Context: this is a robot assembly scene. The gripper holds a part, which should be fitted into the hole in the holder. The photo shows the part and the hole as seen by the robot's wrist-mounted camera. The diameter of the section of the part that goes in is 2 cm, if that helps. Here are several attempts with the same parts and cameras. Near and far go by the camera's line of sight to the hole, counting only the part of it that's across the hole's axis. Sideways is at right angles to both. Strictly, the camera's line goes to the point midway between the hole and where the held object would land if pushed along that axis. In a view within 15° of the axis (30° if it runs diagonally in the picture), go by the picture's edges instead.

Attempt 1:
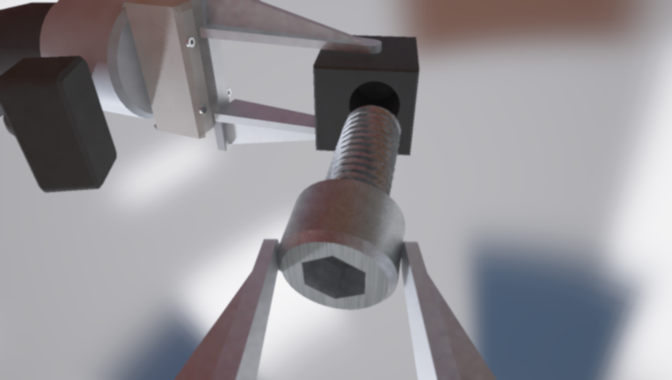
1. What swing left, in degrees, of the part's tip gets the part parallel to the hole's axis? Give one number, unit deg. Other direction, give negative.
5
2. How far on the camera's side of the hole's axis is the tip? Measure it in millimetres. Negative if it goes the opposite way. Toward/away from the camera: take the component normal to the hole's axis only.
5.5
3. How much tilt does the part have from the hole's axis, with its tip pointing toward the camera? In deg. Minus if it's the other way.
9
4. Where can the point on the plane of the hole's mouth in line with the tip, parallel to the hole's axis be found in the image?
(376, 93)
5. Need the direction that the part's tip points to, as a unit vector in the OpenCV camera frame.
[0.21, -0.68, 0.70]

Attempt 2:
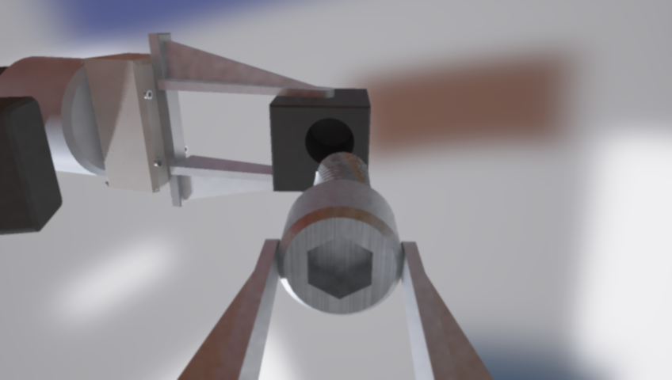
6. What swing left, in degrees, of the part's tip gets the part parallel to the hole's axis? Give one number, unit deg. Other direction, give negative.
0
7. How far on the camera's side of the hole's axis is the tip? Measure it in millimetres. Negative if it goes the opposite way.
-5.3
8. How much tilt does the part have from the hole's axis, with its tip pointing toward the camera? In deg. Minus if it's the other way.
0
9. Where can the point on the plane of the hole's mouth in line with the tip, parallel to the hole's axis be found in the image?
(342, 155)
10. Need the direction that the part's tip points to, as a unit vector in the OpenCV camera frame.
[0.02, -0.38, 0.92]

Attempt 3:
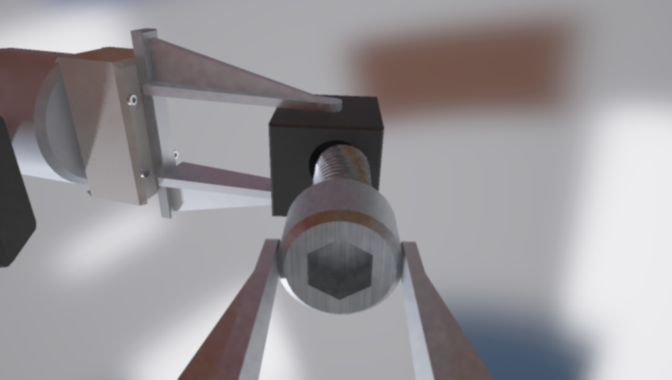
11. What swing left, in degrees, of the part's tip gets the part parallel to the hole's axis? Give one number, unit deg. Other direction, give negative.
0
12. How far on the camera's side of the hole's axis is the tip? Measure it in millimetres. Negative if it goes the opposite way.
0.2
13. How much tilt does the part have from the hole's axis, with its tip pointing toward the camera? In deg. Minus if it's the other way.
-1
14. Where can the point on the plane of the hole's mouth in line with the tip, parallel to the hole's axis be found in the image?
(342, 166)
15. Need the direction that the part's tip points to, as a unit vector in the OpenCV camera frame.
[0.02, -0.43, 0.90]

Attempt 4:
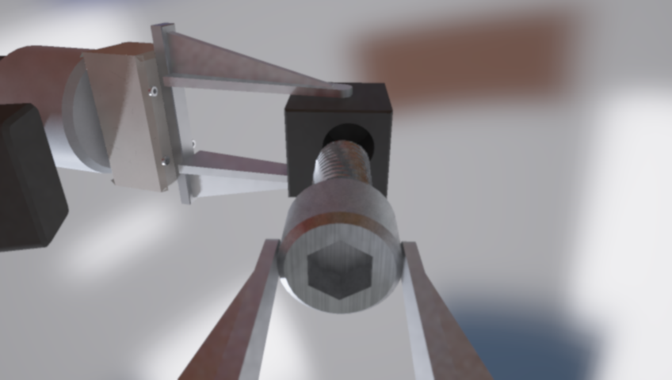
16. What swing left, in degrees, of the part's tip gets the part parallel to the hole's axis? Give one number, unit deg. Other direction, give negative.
0
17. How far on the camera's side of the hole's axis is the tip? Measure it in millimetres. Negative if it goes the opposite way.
-0.3
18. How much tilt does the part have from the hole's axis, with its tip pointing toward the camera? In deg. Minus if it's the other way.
0
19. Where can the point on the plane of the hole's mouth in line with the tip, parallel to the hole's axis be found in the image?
(343, 148)
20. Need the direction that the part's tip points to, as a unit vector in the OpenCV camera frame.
[0.02, -0.46, 0.89]

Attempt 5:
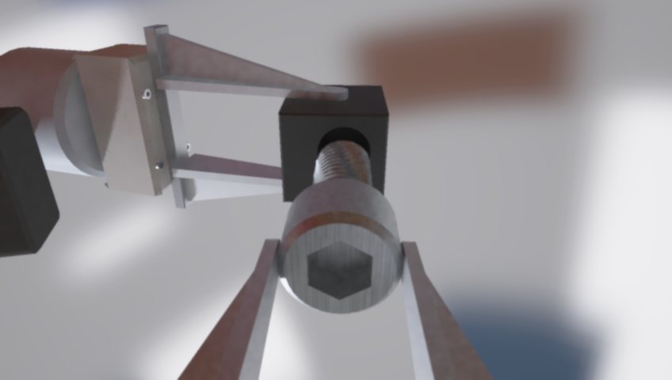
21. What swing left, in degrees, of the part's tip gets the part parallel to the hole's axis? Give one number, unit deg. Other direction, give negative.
0
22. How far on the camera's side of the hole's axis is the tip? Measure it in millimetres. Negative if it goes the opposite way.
-0.1
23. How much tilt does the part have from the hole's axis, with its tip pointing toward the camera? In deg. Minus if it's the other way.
0
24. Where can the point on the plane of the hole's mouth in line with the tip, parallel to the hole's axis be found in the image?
(343, 152)
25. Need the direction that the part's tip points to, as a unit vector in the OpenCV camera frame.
[0.02, -0.46, 0.89]

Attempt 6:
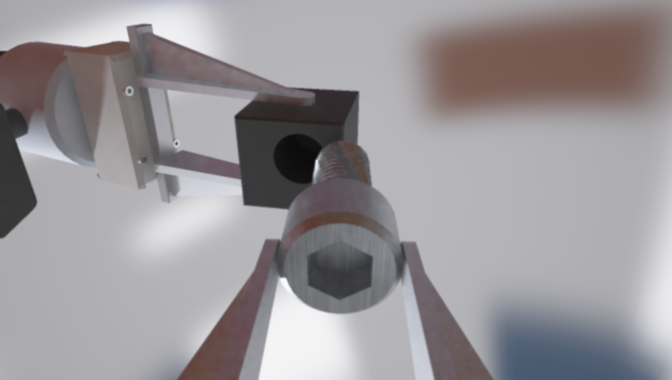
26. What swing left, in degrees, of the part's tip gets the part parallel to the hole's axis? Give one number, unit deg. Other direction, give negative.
-7
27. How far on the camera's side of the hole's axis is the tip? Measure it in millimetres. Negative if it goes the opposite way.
7.8
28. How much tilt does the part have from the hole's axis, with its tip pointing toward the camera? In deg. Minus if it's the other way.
-4
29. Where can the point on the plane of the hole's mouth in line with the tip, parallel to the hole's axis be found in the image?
(344, 160)
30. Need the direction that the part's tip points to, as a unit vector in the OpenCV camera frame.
[0.02, -0.46, 0.89]
